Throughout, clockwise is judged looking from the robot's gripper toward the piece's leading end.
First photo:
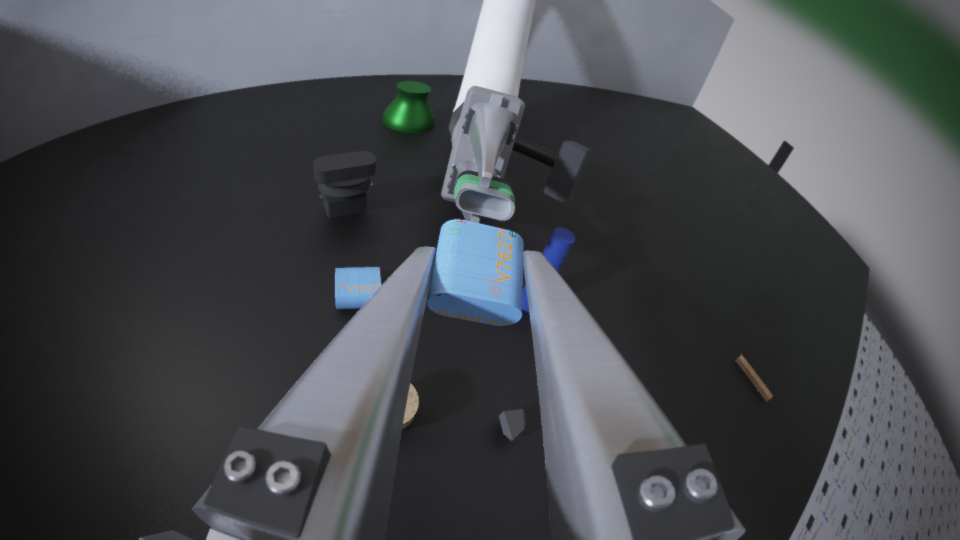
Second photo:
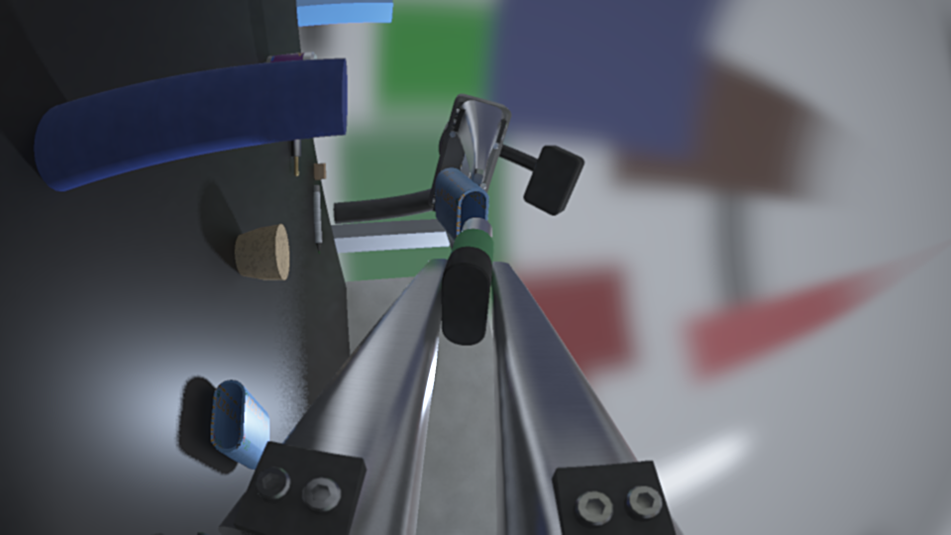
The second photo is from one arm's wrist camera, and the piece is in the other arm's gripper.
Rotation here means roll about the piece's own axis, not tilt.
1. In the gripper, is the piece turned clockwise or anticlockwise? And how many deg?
Clockwise, 12.6°
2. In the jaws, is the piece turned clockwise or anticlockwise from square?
Clockwise
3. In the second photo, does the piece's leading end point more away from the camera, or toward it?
Toward
